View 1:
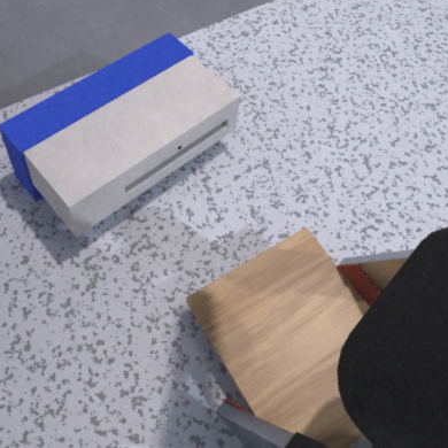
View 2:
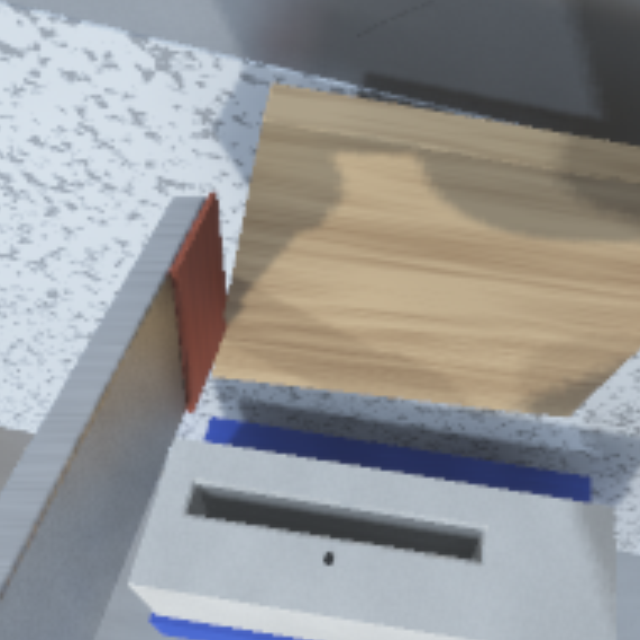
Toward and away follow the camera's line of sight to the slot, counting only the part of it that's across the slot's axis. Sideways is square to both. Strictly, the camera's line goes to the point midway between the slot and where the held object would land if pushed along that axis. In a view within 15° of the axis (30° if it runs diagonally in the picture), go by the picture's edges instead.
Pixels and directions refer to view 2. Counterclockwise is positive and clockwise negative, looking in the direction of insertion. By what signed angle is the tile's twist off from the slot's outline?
+5.4°
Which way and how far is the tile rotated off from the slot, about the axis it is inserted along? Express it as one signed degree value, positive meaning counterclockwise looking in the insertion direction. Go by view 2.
+5.4°
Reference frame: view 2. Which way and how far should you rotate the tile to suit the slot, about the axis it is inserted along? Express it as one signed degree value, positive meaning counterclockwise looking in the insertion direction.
-5.4°
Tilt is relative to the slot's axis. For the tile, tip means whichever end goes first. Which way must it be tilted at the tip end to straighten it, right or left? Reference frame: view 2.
right
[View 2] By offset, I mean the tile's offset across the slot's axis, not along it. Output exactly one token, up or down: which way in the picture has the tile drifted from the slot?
up
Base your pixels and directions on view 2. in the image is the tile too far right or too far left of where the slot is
too far right
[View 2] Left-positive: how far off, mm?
-10.1 mm
